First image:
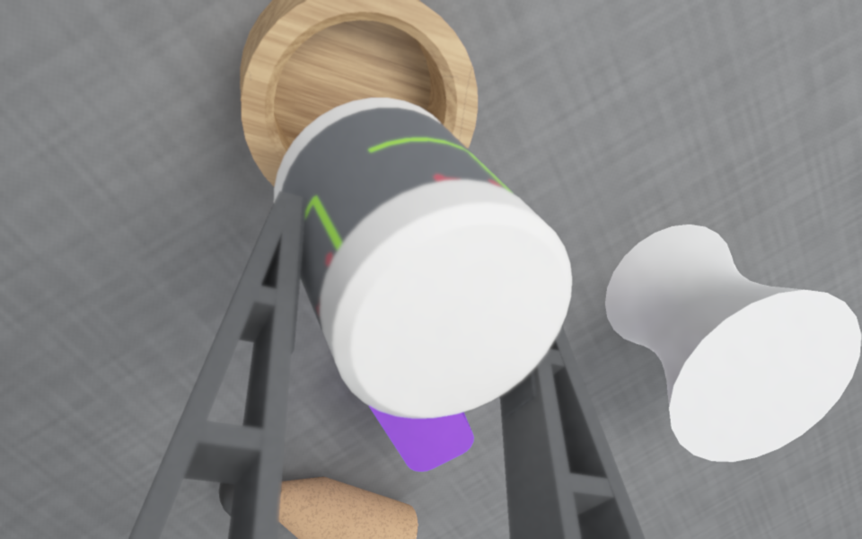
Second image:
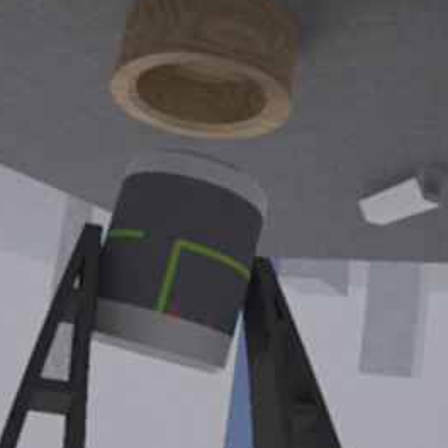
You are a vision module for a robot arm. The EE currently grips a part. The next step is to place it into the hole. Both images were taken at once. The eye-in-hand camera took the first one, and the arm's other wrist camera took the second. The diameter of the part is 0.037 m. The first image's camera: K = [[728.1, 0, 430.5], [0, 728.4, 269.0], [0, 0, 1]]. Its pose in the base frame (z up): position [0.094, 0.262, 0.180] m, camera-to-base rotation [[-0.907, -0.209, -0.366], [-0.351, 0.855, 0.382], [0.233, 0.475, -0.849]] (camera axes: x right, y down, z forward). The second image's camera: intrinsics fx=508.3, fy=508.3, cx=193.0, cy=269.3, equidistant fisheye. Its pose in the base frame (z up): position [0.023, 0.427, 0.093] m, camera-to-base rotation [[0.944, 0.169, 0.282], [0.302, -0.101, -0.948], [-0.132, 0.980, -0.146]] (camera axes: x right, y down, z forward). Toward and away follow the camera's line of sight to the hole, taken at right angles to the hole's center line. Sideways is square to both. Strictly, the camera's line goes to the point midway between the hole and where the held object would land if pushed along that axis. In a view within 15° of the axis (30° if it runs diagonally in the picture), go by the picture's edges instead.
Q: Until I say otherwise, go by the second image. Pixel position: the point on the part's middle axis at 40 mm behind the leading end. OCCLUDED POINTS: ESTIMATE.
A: [156, 329]

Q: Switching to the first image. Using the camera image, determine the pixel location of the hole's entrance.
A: [363, 113]

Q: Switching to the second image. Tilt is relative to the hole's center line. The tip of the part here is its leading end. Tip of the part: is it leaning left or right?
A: Right.

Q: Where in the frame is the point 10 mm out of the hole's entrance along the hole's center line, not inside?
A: [195, 132]

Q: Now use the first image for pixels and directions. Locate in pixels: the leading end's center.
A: [368, 188]

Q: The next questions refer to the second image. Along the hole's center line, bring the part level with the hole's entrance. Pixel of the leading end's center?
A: [211, 91]

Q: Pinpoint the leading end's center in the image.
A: [199, 179]

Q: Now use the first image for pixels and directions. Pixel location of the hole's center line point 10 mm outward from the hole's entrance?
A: [371, 127]

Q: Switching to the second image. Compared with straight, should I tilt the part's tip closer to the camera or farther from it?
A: Closer to the camera.

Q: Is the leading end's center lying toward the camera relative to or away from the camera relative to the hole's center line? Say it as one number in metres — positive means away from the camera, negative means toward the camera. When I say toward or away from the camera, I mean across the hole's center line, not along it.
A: -0.007

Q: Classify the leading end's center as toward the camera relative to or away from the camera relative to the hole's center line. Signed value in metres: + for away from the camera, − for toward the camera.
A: -0.007

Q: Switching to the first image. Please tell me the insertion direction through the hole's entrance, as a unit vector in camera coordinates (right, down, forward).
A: [-0.23, -0.48, 0.85]

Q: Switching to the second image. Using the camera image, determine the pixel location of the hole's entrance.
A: [200, 101]

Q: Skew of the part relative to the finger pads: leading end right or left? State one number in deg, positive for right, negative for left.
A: +8

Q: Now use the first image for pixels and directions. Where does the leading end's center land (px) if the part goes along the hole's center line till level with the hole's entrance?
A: [349, 143]

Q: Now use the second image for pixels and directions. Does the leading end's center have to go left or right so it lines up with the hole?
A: Left
